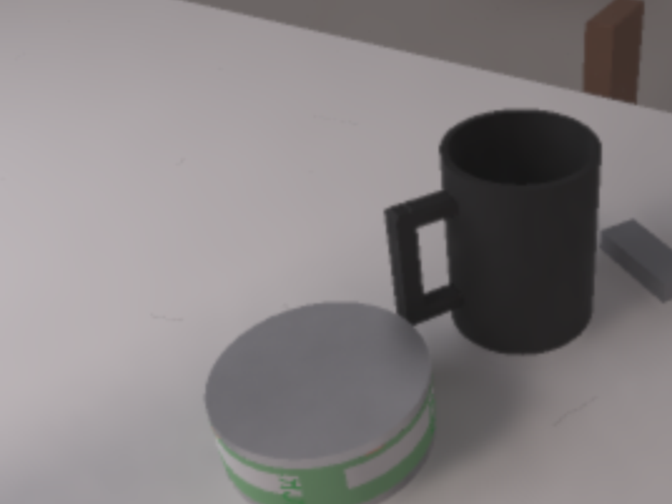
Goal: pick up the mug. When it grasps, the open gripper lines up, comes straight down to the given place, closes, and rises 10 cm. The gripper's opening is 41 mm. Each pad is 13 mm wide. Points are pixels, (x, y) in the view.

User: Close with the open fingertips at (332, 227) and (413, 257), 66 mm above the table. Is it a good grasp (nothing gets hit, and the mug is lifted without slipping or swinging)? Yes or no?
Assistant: No
